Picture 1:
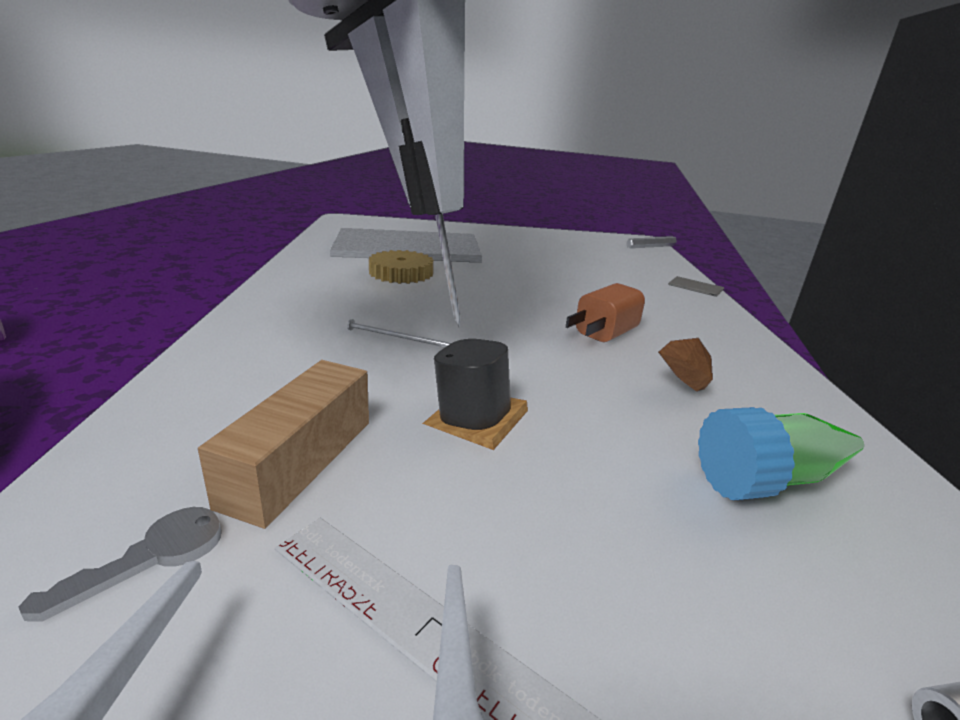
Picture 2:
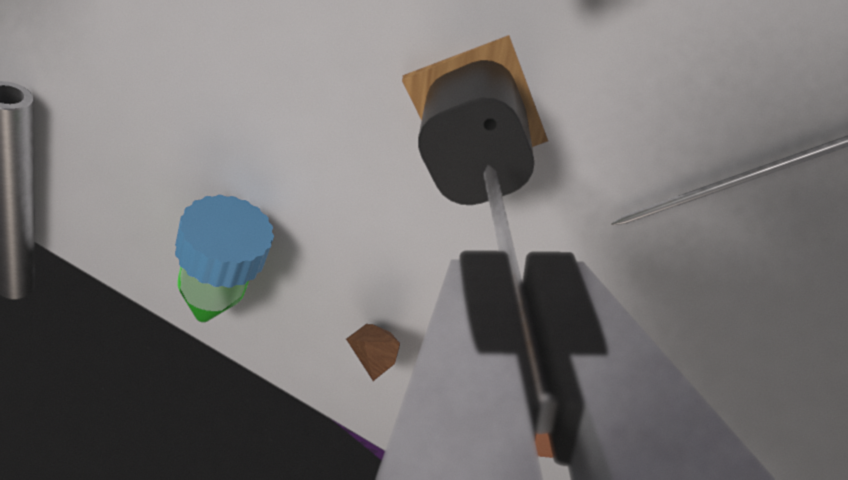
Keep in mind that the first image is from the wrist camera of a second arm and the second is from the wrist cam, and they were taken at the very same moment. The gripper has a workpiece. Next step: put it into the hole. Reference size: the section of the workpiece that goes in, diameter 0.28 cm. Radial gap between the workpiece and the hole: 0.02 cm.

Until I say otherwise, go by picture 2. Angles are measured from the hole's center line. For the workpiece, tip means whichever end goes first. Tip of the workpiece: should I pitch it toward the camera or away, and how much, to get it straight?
Toward, 2.5°

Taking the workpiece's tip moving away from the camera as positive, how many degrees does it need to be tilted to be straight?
-2.5°

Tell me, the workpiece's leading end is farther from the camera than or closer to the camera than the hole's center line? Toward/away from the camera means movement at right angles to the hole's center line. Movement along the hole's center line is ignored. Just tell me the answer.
farther

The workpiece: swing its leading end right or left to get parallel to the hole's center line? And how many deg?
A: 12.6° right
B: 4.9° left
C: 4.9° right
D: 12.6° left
C
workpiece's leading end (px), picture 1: (459, 327)
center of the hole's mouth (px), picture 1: (449, 355)
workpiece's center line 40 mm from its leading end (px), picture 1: (440, 221)
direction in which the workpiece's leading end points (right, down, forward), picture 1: [0.15, 0.92, 0.36]
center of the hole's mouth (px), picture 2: (490, 124)
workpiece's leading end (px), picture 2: (488, 165)
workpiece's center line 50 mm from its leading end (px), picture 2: (518, 306)
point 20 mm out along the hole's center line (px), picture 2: (491, 165)
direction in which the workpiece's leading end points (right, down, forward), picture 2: [0.00, -0.55, 0.84]
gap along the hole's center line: 10.3 mm
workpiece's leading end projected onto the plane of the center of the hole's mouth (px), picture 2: (487, 145)
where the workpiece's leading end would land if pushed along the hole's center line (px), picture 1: (461, 351)

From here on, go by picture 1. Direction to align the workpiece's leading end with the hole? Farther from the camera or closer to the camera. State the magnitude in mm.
closer, 2.8 mm

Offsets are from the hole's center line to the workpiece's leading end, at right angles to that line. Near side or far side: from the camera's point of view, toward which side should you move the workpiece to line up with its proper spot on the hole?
Near side
